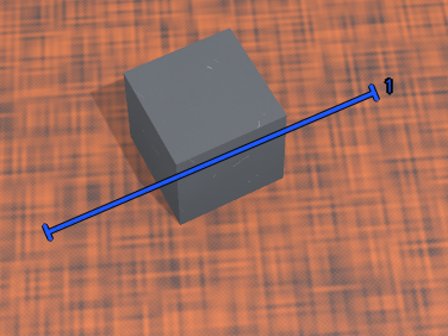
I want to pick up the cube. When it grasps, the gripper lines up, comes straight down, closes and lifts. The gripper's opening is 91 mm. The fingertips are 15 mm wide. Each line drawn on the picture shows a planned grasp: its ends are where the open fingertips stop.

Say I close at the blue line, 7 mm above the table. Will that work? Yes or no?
Yes
